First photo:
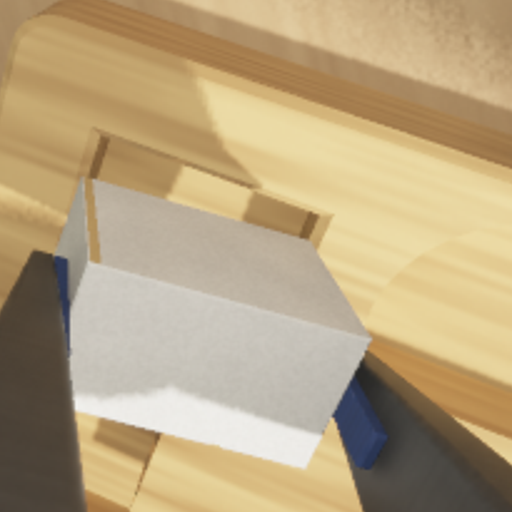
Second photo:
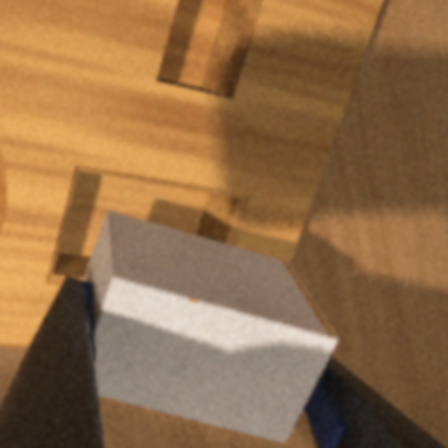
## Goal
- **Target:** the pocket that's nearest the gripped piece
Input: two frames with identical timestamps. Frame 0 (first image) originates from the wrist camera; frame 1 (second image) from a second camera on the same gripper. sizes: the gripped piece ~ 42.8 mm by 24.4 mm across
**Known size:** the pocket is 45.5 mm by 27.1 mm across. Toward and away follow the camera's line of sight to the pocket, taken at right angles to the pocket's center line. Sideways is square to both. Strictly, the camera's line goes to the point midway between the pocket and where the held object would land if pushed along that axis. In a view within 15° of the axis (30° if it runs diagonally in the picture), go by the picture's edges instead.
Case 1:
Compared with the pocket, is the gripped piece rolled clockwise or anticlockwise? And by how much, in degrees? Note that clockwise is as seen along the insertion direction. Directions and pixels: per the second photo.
clockwise, 2°
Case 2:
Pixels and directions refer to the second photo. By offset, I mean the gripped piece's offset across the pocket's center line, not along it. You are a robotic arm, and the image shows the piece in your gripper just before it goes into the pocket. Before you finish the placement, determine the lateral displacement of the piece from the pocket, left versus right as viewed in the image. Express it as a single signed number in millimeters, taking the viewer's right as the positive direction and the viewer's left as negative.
-2.7 mm
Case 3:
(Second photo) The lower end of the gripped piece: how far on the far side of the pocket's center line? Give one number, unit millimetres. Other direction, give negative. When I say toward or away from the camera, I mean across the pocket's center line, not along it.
1.6
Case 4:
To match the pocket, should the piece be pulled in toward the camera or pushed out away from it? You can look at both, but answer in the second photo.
Pulled in
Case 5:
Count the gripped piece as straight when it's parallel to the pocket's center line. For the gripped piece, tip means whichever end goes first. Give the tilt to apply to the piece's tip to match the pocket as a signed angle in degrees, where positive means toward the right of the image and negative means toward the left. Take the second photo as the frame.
-13°
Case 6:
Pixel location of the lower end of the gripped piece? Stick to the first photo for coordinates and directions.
[173, 266]
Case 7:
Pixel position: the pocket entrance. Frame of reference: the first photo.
[184, 234]
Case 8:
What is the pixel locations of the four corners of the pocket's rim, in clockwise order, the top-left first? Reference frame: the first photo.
[98, 138], [319, 219], [269, 329], [64, 248]
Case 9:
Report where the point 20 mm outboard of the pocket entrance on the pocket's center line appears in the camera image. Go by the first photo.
[166, 283]
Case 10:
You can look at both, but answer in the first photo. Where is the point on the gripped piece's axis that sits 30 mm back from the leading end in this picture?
[200, 364]
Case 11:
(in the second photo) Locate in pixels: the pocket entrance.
[152, 238]
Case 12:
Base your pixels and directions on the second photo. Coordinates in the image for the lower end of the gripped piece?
[180, 282]
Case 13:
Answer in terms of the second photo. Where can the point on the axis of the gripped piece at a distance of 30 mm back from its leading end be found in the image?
[202, 359]
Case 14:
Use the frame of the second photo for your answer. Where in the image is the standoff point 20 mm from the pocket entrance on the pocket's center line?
[186, 272]
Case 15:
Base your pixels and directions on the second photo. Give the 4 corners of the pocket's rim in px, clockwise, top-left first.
[81, 173], [243, 200], [213, 294], [54, 278]
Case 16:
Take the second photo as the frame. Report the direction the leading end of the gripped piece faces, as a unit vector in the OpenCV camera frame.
[0.00, -0.35, 0.94]
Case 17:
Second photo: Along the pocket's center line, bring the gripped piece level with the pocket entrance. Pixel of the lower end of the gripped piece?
[148, 249]
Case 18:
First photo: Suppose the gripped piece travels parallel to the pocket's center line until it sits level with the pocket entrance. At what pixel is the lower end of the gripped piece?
[190, 222]
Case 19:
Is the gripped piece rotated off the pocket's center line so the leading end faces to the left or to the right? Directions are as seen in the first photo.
left
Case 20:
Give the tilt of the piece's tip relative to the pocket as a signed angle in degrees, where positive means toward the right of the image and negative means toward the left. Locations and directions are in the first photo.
-17°
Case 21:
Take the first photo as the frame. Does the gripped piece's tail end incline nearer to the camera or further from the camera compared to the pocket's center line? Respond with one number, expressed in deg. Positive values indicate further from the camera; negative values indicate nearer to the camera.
-5
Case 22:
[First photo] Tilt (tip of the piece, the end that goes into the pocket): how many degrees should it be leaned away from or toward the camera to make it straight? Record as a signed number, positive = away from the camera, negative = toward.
-5°
